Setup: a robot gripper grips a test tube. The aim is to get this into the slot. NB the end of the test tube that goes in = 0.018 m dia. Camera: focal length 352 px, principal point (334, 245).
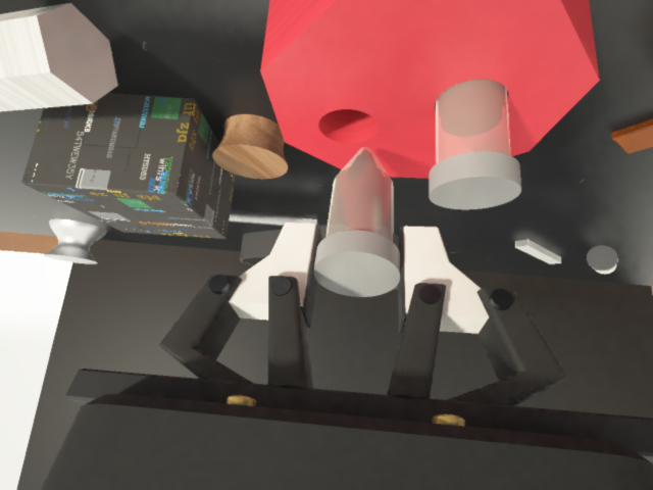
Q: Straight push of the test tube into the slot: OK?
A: No. Tilt the test tube's rear end 22 degrees away from the camera, pivoting on its tip. Move the test tube 6.0 mm left and 6.8 mm towards the camera. Then slide it straight in.
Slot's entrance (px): (348, 127)
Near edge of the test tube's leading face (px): (366, 147)
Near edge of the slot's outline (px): (348, 109)
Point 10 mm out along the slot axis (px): (346, 156)
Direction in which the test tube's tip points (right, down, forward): [0.10, -0.81, 0.58]
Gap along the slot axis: 4.7 mm
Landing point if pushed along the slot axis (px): (366, 139)
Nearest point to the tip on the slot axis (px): (347, 141)
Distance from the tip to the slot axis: 9.1 mm
